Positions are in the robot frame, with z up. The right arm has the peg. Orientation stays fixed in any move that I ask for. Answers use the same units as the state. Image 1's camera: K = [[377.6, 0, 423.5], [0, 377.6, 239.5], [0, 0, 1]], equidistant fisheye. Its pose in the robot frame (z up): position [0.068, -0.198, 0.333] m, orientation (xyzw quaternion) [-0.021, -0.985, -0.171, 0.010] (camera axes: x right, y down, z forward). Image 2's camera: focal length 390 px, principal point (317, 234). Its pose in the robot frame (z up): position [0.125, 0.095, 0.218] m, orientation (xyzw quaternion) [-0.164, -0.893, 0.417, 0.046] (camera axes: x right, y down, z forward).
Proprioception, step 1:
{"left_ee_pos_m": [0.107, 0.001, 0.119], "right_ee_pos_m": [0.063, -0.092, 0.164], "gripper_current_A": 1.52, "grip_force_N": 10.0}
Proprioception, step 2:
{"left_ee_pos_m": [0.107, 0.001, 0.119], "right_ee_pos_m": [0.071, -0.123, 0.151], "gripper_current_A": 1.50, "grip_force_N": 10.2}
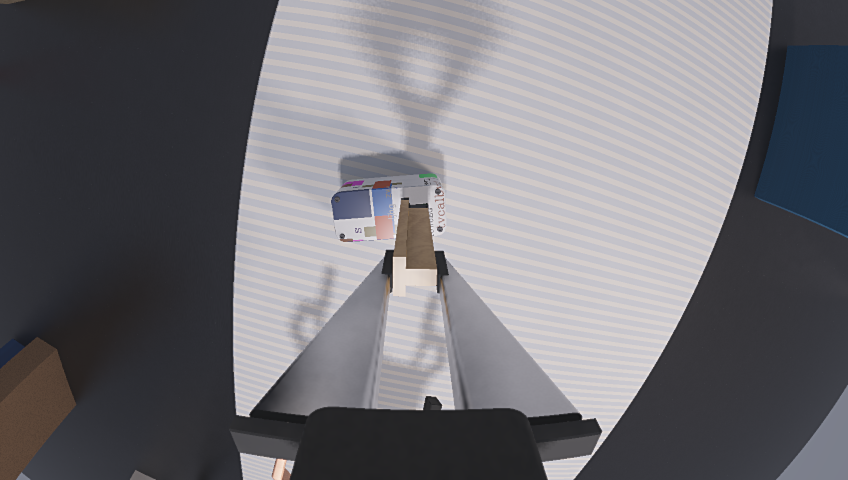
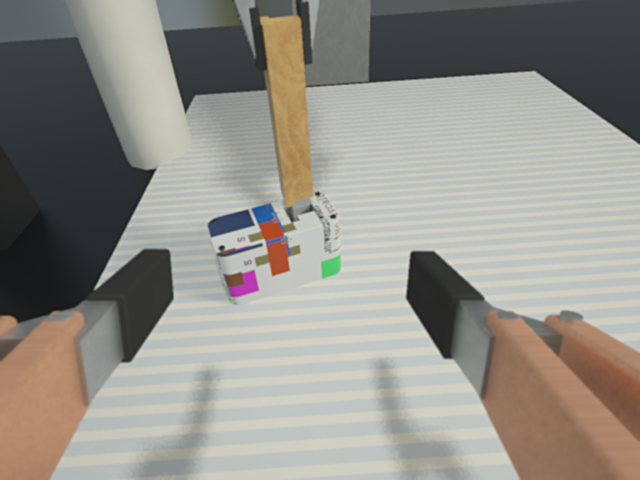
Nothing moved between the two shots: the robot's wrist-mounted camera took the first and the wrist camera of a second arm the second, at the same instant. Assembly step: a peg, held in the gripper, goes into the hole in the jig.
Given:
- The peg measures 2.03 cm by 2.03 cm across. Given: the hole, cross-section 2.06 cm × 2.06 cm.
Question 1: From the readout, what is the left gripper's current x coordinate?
0.107 m
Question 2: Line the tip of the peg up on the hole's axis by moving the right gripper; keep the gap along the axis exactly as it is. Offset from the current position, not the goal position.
[-0.001, 0.001, 0.000]
